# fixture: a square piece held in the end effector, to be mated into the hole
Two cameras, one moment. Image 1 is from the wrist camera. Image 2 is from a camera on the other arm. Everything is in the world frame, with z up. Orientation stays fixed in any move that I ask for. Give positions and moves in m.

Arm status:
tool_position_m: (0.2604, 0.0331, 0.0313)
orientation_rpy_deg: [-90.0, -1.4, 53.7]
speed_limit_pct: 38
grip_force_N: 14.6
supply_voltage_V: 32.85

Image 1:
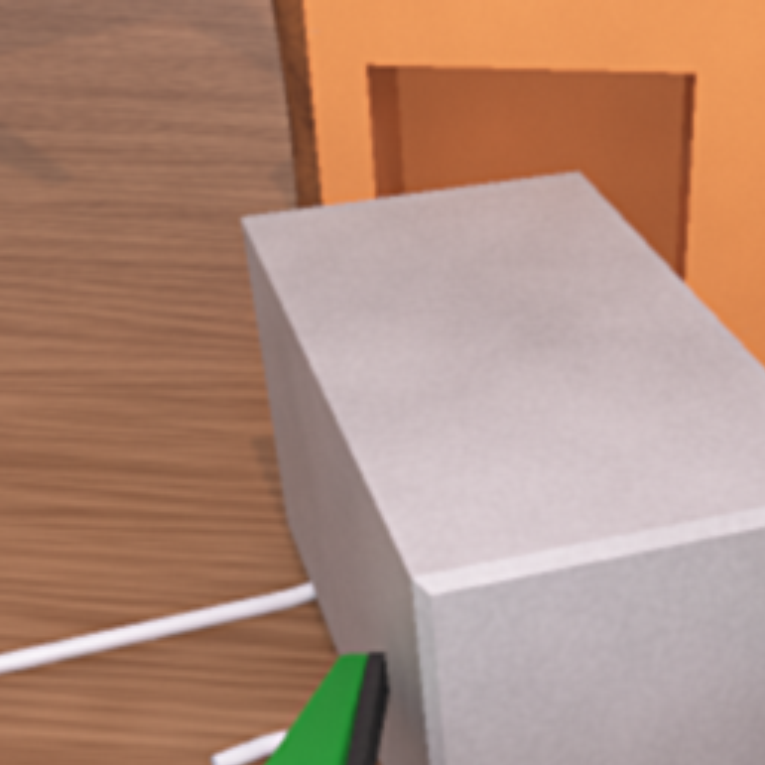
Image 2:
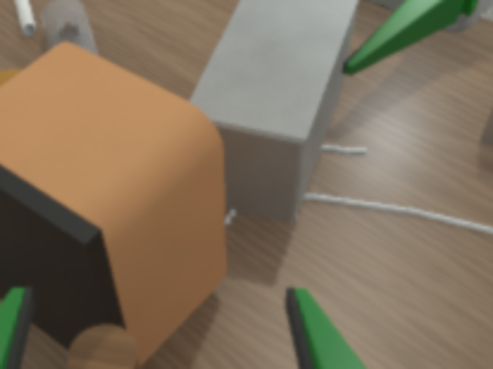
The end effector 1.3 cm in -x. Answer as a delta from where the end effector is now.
(-0.0130, 0.0000, 0.0000)
